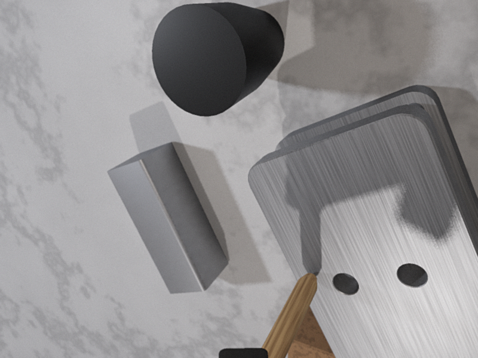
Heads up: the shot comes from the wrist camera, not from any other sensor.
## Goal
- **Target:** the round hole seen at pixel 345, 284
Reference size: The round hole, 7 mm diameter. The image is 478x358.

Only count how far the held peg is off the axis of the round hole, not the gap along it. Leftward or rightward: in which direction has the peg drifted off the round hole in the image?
Leftward
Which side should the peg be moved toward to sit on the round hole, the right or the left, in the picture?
right
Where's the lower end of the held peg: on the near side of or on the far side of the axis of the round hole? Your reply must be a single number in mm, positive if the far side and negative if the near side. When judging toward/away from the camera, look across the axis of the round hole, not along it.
2.5
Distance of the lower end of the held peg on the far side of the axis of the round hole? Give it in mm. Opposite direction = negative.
2.5
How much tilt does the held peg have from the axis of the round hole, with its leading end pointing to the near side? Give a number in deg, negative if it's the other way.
1
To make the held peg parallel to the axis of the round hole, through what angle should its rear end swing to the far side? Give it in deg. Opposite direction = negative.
-1
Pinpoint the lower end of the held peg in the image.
x=310, y=278
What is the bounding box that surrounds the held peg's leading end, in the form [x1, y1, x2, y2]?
[305, 272, 317, 283]
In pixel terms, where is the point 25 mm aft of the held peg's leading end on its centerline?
x=278, y=342
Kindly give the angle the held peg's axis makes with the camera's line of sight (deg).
42 degrees
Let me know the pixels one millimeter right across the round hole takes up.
3.8
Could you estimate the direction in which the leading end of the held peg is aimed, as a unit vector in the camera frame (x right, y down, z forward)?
[0.44, -0.42, 0.79]
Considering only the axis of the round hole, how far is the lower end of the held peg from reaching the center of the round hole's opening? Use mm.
1.5 mm
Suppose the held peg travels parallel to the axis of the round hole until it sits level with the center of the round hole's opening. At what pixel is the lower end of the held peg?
x=312, y=274
